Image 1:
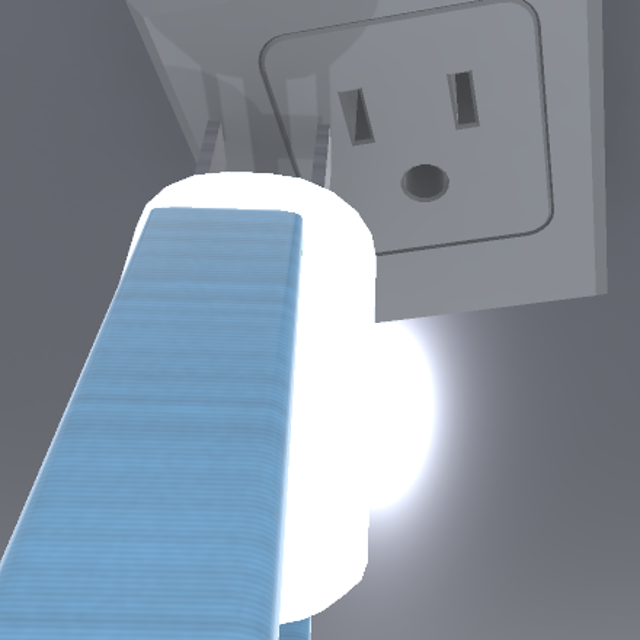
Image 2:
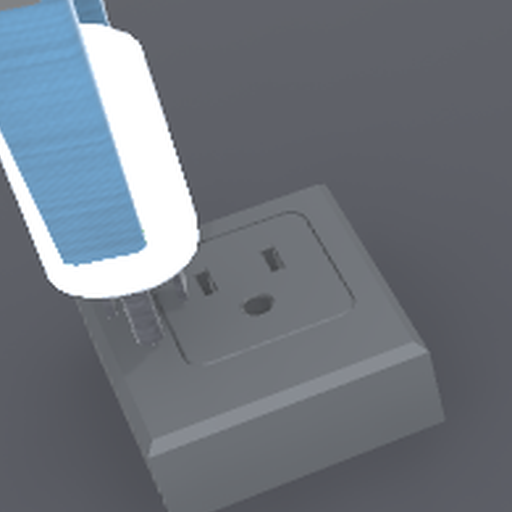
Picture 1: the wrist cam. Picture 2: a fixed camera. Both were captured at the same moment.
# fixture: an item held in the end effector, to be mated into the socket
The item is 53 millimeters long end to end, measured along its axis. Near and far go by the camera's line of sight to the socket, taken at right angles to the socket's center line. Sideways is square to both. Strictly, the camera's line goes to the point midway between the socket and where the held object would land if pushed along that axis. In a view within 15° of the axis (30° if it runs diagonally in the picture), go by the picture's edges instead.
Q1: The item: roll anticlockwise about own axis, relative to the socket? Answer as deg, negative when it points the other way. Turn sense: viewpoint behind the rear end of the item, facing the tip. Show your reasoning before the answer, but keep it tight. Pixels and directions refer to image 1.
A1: Across its tip, its midline runs from [216, 175] to [331, 179]
Matched to the socket, that would run from [219, 185] to [330, 169]
So it's rolled about 13° clockwise
Answer: -13
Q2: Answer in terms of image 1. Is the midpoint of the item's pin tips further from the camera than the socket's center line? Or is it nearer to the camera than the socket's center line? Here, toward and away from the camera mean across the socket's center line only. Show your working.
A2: Image 1: tip at [274, 177], socket at [417, 145]
Image 2: tip at [149, 317], socket at [247, 285]
Let g be the gap along the axis, d the offset away from image 1's camera, and s the offset to the right in image 1
s ≈ -17.1 mm
In image 1 it looks 3.5 mm out along the axis: 0.58 g + 0.8 d + 0.11 s = 3.5
In image 2 it looks -0.7 mm out along the axis: 0.79 g - 0.61 d - 0.1 s = -0.7
Solving: g = 1.4 mm, d = 5.7 mm
Answer: Further
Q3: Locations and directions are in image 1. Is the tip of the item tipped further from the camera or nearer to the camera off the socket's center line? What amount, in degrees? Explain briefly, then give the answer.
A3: If it were straight, the item would be seen about 38° from end-on
It's seen about 38° from end-on
Its rear end leans 38 - 38 = 0°
Answer: 0°
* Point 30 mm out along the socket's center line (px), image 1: [420, 326]
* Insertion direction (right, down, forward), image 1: [0.00, -0.75, 0.66]
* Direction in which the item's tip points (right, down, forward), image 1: [0.00, -0.75, 0.66]
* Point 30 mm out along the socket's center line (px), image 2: [205, 151]
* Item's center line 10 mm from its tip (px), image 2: [133, 274]
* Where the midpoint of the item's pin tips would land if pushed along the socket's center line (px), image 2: [151, 322]
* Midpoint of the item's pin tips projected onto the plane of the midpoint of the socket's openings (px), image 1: [275, 171]
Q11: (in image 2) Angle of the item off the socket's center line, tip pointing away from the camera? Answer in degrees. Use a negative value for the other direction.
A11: 0
